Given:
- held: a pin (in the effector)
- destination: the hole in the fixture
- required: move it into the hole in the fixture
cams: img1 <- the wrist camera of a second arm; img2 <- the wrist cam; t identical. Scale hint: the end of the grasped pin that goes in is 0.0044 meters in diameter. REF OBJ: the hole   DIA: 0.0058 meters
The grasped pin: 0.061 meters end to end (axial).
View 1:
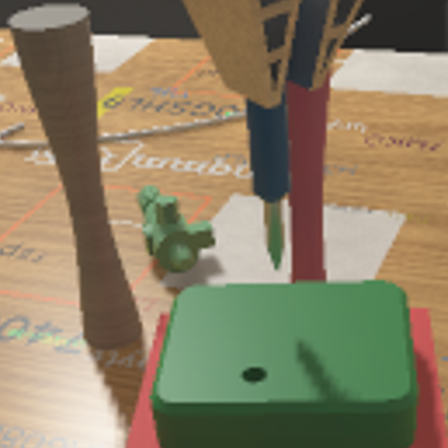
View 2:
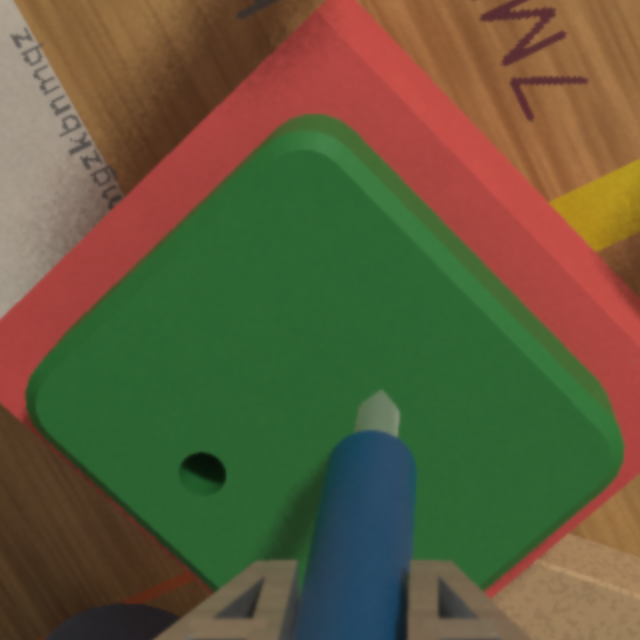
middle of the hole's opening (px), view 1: (254, 374)
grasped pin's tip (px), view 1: (277, 271)
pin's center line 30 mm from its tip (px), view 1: (269, 145)
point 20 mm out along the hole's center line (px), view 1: (247, 296)
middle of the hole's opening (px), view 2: (202, 474)
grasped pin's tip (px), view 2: (381, 392)
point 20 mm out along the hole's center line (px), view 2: (170, 556)
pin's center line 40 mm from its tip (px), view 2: (358, 580)
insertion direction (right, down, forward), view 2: [0.00, -0.25, 0.97]
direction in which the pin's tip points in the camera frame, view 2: [0.01, -0.25, 0.97]
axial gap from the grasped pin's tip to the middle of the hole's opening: 10.6 mm
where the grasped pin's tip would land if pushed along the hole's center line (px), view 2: (384, 359)
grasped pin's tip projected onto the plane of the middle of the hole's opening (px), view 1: (279, 309)

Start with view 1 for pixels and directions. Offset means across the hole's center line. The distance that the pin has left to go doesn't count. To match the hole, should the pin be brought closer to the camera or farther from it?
Closer

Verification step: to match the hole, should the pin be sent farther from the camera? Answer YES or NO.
NO

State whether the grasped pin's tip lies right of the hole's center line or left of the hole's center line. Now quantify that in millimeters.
right, 6.9 mm

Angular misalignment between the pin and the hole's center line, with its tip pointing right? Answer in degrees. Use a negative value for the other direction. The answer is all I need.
0

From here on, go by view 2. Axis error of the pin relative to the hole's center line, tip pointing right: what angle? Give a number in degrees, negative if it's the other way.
1
